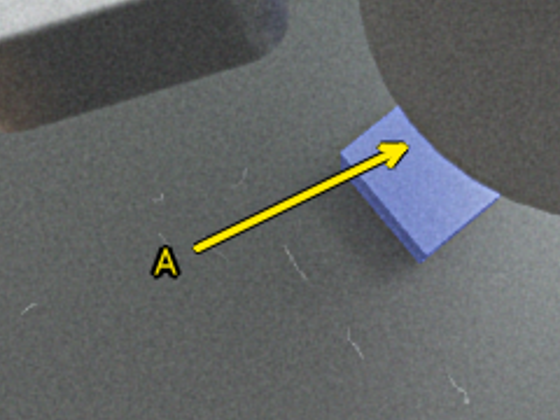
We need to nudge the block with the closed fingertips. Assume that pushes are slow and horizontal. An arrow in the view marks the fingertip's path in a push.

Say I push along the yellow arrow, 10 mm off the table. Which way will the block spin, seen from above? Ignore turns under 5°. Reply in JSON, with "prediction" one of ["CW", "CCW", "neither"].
{"prediction": "CW"}
